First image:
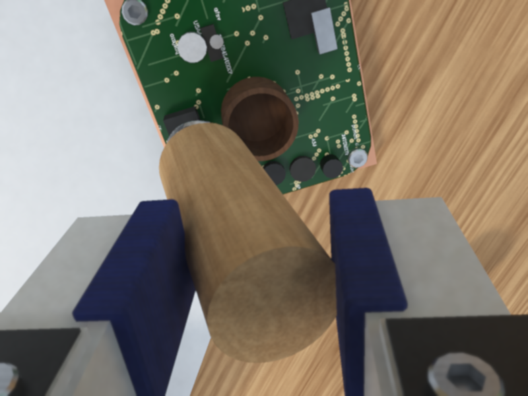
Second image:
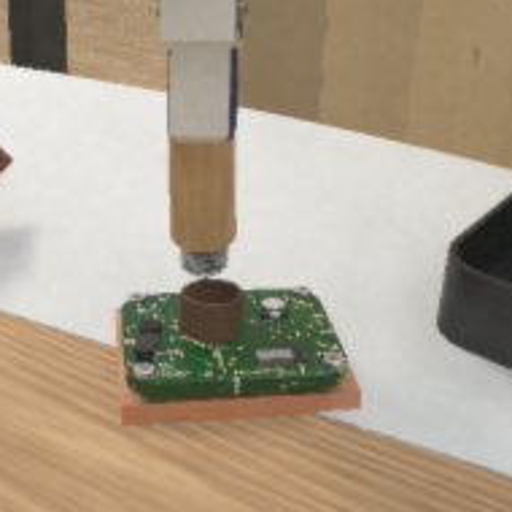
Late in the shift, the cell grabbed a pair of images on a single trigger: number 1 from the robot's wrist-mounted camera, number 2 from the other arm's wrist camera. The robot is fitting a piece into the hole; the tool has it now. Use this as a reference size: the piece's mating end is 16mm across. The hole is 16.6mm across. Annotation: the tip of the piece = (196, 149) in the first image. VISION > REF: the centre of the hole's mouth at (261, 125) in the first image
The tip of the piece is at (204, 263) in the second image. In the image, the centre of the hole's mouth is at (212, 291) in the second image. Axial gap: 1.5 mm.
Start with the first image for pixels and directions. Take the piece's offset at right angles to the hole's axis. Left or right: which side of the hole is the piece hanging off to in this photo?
left

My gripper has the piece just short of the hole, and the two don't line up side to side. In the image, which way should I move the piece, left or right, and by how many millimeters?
Right, 17.1 mm

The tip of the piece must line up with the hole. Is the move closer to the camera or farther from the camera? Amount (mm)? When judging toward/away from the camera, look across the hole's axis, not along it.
3.2 mm closer

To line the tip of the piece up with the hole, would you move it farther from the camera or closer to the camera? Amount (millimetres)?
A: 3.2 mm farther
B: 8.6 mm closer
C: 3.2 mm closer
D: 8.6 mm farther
C

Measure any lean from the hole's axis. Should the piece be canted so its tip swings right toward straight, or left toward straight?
Right

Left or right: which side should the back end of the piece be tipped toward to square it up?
Left

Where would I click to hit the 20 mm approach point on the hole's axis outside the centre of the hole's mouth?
(272, 154)

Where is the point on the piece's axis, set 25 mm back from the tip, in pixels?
(217, 191)

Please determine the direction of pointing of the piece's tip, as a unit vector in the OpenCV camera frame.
[-0.31, -0.43, 0.85]

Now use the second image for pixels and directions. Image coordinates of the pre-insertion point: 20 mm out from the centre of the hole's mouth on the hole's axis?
(212, 230)

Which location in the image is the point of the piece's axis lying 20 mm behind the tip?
(202, 210)

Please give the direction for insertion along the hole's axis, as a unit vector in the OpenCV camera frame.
[-0.04, 0.84, 0.53]

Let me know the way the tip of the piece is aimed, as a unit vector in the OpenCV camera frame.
[-0.03, 0.73, 0.68]

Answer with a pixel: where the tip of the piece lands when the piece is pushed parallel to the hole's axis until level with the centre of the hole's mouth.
(204, 268)

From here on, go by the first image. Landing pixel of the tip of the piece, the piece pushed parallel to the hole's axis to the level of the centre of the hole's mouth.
(196, 147)

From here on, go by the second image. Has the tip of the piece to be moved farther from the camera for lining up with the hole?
no

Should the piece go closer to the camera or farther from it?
Closer
